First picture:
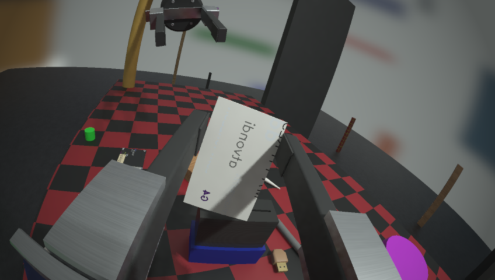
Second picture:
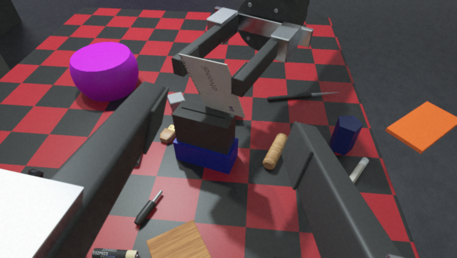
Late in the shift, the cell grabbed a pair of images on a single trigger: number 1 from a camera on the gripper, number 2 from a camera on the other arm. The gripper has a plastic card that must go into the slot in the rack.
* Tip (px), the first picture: (215, 212)
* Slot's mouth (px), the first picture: (242, 209)
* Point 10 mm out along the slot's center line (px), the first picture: (245, 201)
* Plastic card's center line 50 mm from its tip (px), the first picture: (236, 155)
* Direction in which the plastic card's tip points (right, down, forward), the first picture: [-0.35, 0.93, 0.10]
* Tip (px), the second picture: (224, 111)
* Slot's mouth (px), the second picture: (202, 112)
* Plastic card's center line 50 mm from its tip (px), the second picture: (212, 84)
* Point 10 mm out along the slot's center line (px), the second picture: (202, 106)
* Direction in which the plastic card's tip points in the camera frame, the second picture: [0.23, 0.51, 0.83]
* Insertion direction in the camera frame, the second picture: [0.00, 0.71, 0.70]
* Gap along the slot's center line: 2.7 mm
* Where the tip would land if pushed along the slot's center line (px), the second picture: (224, 113)
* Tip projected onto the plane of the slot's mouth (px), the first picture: (214, 214)
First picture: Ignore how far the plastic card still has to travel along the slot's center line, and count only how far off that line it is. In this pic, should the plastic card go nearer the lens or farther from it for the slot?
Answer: Farther
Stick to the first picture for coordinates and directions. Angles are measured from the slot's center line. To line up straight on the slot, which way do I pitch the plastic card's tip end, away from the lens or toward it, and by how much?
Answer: Away from the lens, 19°
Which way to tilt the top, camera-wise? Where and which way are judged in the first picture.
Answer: Toward the camera.
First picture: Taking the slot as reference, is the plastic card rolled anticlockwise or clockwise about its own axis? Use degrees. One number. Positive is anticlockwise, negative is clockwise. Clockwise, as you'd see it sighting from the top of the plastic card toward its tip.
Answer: -9
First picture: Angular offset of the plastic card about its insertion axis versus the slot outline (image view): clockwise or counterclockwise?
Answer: clockwise
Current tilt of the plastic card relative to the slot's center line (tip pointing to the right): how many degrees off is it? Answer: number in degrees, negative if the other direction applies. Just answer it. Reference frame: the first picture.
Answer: -2
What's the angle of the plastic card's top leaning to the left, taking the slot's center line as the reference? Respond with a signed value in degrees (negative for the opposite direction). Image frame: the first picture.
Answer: -2
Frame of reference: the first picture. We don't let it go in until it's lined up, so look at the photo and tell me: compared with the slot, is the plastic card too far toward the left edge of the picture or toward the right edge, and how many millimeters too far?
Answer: Toward the left edge, 20.2 mm
